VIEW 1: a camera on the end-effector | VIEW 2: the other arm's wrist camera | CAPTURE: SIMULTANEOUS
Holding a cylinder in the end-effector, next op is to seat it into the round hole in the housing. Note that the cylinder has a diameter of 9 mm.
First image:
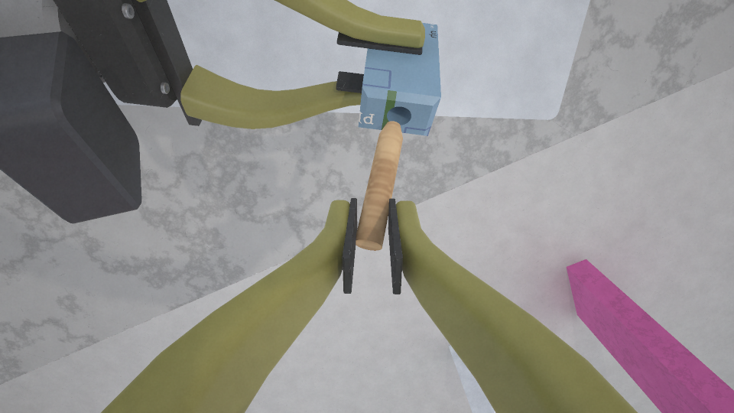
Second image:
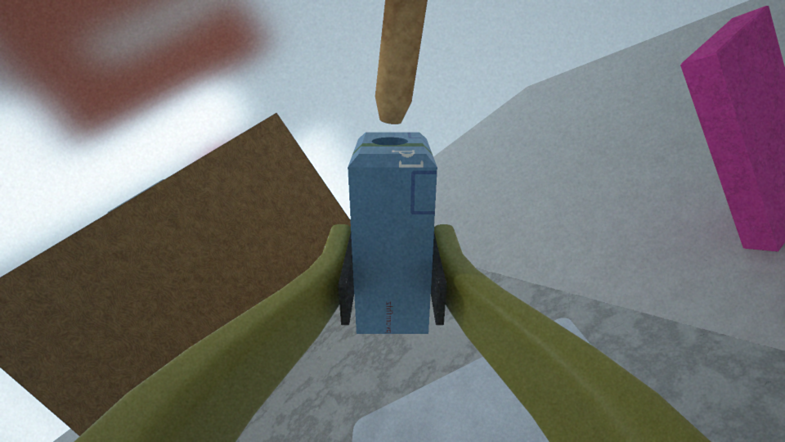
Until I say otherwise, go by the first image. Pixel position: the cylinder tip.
[393, 126]

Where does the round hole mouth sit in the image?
[399, 116]

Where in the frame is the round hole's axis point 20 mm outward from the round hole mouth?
[397, 155]

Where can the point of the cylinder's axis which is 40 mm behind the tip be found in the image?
[373, 221]

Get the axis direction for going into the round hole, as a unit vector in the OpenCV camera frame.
[0.08, -0.83, 0.54]

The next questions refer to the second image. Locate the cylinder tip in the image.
[390, 120]

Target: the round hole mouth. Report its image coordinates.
[389, 141]

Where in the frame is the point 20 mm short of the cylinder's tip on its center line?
[402, 31]

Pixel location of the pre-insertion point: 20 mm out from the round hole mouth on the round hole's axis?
[389, 56]

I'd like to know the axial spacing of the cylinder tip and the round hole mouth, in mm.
5.5 mm

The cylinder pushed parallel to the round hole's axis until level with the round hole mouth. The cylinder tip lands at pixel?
[390, 142]

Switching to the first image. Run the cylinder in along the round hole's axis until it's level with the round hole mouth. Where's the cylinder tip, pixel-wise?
[393, 115]

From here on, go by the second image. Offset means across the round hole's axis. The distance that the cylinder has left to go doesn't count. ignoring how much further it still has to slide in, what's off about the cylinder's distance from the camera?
it's too close

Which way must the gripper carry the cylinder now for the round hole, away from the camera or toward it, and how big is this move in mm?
Away from the camera, 2.0 mm.

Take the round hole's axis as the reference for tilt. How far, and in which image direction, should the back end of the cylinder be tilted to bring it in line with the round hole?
8° to the left

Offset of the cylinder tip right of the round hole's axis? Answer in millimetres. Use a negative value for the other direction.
+0.2

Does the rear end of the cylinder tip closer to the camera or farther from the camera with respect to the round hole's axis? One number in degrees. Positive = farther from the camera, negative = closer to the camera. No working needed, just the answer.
-6
